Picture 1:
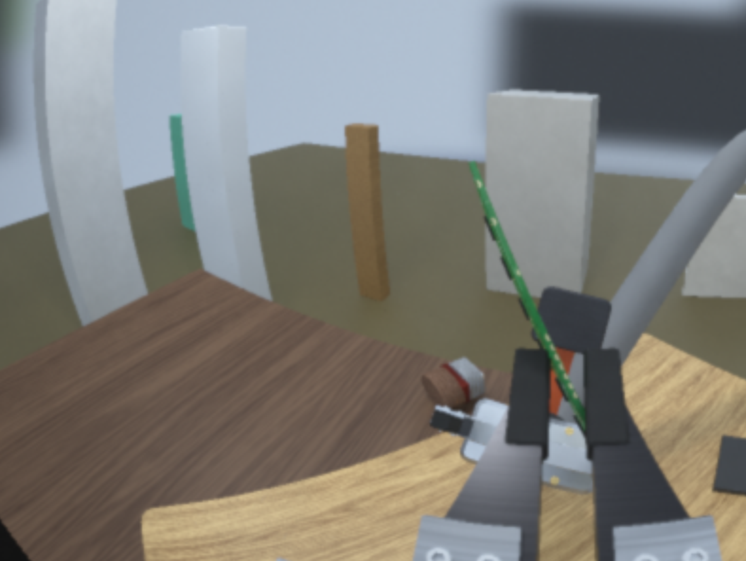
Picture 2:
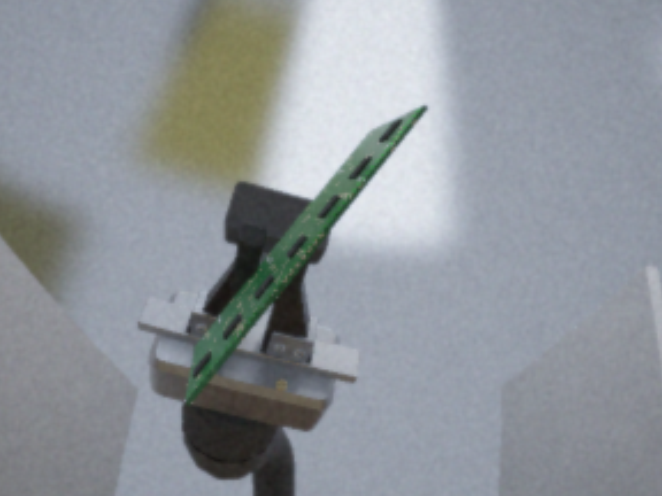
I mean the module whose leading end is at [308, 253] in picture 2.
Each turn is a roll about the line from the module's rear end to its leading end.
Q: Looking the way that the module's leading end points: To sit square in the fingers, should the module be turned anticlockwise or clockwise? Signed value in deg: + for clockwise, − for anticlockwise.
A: +24
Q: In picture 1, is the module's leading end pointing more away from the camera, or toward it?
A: away
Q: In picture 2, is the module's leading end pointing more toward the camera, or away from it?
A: toward
